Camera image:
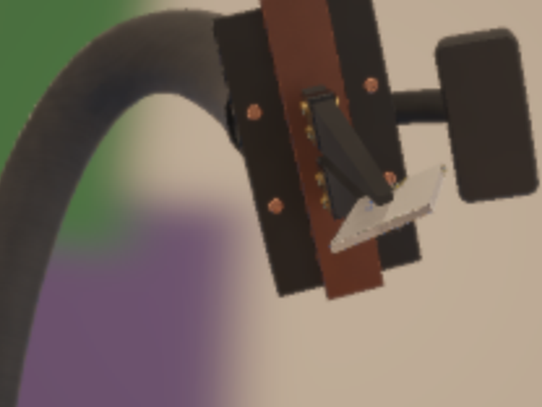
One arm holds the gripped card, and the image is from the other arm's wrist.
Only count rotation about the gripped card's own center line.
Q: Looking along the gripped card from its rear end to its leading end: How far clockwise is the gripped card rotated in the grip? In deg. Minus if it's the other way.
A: +16.4
